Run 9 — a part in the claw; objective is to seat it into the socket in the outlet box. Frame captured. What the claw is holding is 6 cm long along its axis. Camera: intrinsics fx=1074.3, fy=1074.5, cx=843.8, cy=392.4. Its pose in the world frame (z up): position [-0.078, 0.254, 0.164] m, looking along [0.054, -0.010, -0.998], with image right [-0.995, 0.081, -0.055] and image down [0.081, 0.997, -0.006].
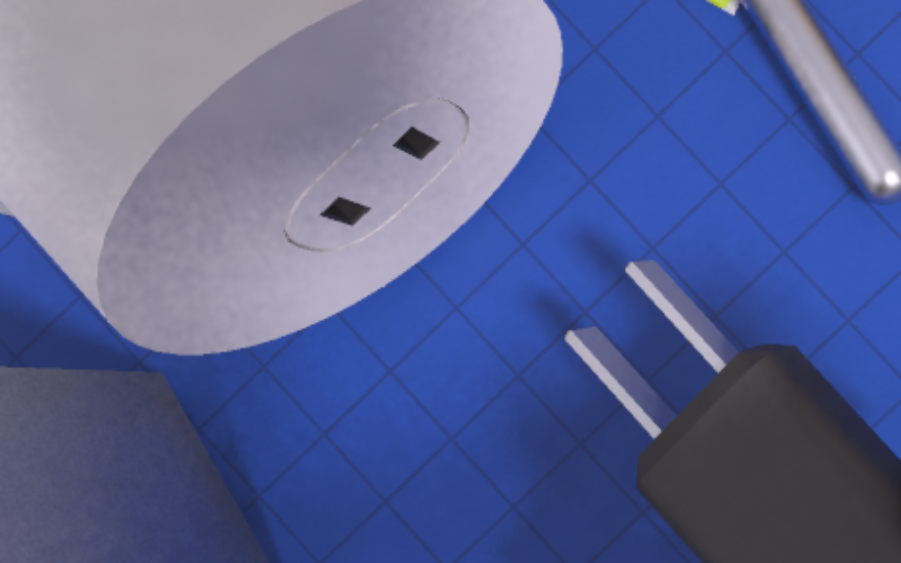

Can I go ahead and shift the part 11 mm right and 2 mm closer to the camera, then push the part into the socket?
No. That move goes the wrong way. Tilt the part's back end 2° farther from the camera, pivoting on its tip. Turn it 16° clockwise, as seen from its back end. Move the part 11 mm left and 2 mm closer to the camera. Then guide it straight in.
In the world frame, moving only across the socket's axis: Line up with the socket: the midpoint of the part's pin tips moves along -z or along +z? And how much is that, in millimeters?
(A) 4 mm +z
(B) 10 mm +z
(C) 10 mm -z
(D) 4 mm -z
A
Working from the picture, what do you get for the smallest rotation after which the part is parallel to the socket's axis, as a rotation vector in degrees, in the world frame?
[-2, -1, 0]
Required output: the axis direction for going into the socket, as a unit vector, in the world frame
[0.62, -0.79, 0.00]
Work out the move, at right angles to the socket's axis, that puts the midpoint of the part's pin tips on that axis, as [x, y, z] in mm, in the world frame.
[8.4, 6.6, 3.9]
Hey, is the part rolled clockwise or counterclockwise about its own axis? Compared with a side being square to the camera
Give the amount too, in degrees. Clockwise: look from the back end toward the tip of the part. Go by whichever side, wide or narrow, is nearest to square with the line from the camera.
24° counterclockwise
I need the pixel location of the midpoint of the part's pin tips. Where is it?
[608, 297]
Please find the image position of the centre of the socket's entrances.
[381, 177]
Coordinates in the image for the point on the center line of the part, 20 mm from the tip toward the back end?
[709, 409]
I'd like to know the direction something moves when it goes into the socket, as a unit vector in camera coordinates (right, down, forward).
[-0.68, -0.73, 0.04]
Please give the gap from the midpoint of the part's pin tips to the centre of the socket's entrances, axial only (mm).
30
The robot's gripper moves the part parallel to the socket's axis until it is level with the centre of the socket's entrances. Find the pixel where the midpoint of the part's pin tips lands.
[453, 128]
